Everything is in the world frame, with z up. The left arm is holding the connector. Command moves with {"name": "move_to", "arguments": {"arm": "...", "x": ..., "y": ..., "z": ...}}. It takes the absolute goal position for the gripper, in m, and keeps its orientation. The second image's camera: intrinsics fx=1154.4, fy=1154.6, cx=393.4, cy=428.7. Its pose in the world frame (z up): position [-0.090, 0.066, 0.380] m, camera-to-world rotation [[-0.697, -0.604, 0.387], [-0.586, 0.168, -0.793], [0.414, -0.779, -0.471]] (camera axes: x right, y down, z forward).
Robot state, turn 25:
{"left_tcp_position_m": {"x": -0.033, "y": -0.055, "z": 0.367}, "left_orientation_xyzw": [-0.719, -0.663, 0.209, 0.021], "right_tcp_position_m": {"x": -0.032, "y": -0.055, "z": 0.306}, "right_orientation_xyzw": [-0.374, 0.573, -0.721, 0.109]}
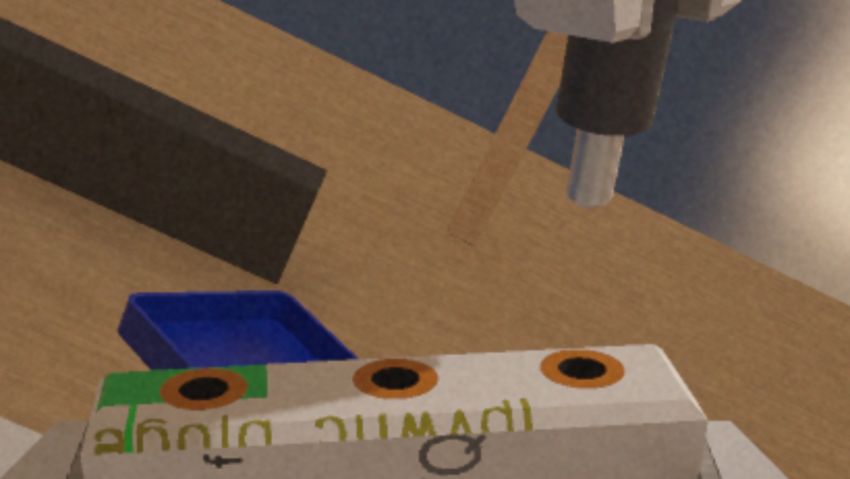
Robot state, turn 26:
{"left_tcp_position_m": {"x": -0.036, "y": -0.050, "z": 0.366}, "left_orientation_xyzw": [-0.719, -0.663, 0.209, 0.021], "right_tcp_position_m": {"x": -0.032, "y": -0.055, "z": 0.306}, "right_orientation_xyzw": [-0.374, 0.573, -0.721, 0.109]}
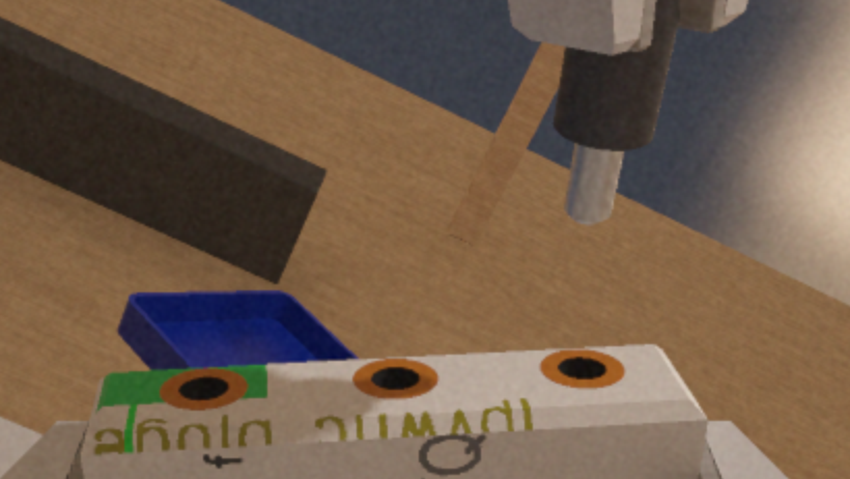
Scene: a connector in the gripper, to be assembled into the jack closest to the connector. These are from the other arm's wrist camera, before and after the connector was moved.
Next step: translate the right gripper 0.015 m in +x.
{"name": "move_to", "arguments": {"arm": "right", "x": -0.017, "y": -0.055, "z": 0.306}}
